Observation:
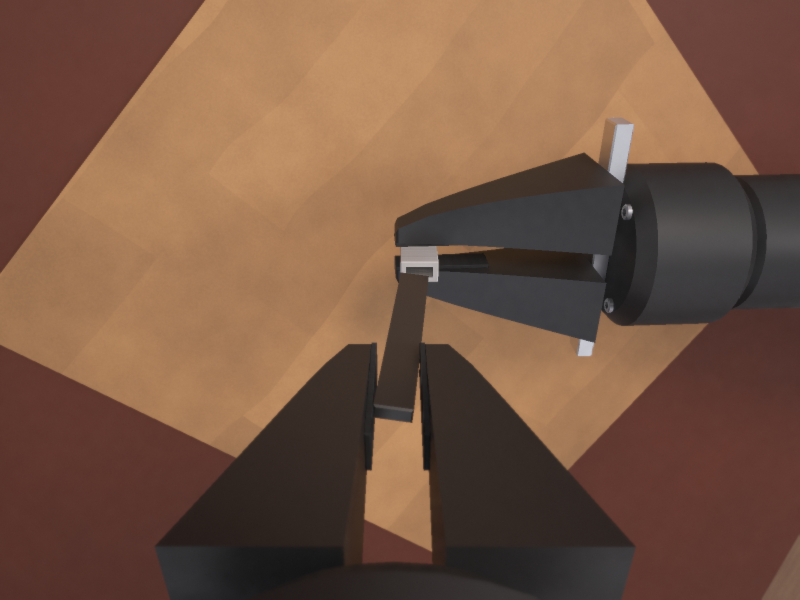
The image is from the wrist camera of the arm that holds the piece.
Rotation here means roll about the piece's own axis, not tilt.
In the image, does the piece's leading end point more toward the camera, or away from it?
Away
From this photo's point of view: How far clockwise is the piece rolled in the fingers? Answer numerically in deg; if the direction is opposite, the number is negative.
6
